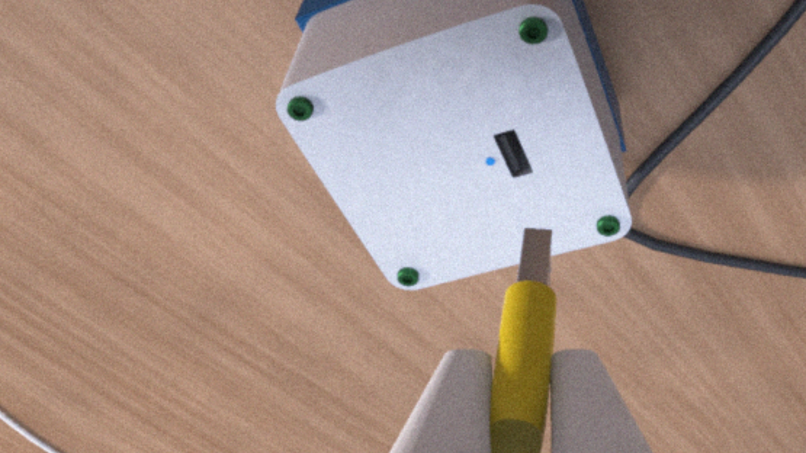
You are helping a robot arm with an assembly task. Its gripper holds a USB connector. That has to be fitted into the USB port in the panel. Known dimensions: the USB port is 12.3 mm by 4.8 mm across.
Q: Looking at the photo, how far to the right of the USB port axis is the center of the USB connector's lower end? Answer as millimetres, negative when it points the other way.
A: 4
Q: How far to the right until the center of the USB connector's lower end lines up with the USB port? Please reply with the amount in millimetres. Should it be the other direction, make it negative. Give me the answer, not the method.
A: -4
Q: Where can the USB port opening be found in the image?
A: (513, 154)
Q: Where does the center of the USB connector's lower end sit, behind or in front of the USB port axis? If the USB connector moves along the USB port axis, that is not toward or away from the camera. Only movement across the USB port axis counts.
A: In front
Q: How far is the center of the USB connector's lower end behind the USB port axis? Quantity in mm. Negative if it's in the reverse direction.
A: -12
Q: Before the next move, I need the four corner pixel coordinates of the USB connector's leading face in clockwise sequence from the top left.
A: (524, 226), (552, 228), (550, 279), (523, 277)
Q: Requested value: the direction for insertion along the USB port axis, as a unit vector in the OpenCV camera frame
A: [0.00, -0.80, 0.60]
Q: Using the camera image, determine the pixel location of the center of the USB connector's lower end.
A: (537, 253)
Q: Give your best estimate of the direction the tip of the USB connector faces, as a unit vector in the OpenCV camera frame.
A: [0.10, -0.81, 0.58]
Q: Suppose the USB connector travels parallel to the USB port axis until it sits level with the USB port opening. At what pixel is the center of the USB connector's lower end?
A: (533, 106)
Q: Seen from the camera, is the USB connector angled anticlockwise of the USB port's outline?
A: No
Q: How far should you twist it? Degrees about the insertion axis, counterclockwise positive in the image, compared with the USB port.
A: +19
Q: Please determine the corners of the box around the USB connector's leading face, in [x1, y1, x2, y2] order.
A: [523, 226, 552, 279]
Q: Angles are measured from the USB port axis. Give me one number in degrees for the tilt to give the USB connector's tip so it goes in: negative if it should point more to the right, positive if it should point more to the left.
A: +6°
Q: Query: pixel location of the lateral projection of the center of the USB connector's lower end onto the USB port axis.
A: (512, 304)
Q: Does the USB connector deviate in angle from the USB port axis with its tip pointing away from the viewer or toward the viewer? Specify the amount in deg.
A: Toward, 1 degree
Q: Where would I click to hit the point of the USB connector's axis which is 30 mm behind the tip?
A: (519, 406)
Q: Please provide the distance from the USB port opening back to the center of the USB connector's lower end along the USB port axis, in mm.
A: 43 mm
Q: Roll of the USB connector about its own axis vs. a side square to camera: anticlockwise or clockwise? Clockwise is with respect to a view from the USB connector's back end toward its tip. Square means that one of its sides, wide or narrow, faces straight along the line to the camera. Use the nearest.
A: Anticlockwise
